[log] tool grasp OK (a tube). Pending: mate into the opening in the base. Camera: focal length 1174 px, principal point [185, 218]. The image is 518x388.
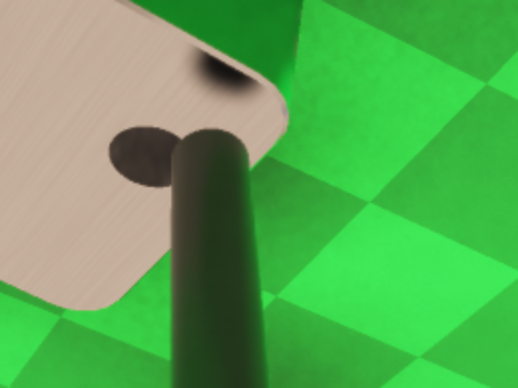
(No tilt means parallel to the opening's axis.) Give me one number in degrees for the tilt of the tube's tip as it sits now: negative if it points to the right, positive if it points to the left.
+7°
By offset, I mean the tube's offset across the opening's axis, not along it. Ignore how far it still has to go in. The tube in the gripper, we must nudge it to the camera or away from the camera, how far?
Away from the camera, 13.1 mm.
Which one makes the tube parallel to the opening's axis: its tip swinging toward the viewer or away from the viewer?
Toward
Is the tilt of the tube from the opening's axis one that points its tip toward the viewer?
No
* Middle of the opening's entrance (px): [151, 157]
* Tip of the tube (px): [210, 161]
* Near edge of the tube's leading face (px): [216, 128]
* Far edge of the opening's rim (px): [146, 186]
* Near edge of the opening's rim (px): [156, 127]
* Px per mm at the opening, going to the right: 5.7
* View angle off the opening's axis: 47°
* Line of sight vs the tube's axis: 34°
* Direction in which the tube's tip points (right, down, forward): [-0.01, -0.60, 0.80]
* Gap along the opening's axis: 10.6 mm
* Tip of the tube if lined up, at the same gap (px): [141, 201]
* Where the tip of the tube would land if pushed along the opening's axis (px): [218, 116]
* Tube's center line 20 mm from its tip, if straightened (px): [192, 255]
